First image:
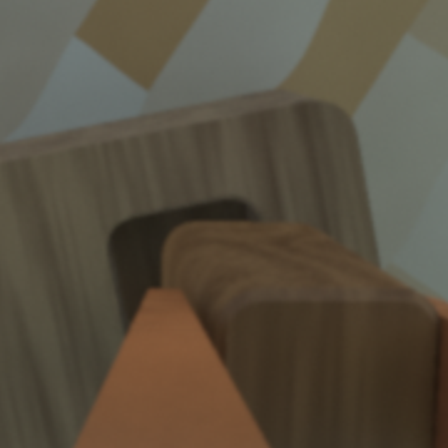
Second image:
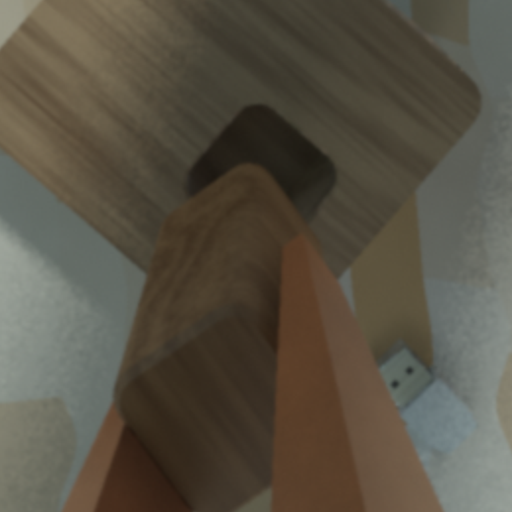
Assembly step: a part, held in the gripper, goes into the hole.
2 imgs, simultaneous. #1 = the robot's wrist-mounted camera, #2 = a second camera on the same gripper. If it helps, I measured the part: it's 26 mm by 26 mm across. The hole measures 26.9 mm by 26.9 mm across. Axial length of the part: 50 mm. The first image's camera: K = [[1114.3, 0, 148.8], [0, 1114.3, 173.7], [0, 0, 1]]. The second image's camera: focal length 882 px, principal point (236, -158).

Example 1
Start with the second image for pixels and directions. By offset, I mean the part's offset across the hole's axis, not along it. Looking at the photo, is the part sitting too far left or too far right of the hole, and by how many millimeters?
Too far left, 4.7 mm
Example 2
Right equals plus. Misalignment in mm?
-4.7 mm
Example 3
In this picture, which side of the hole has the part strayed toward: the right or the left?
It has strayed toward the left.
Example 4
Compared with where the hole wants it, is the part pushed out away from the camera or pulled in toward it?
Pushed out
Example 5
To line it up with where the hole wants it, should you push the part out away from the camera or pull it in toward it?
Pull in
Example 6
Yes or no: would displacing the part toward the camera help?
Yes
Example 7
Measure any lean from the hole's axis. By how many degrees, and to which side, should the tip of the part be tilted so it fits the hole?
3° to the left
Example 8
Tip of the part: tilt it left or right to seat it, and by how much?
Left by 3°
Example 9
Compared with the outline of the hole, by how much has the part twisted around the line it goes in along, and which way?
Clockwise, 13°.
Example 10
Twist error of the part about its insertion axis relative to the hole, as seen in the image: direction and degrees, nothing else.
clockwise 13°
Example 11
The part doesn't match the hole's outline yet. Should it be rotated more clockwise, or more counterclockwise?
It should be rotated more counterclockwise.
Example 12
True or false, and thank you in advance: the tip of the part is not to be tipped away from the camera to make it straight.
False
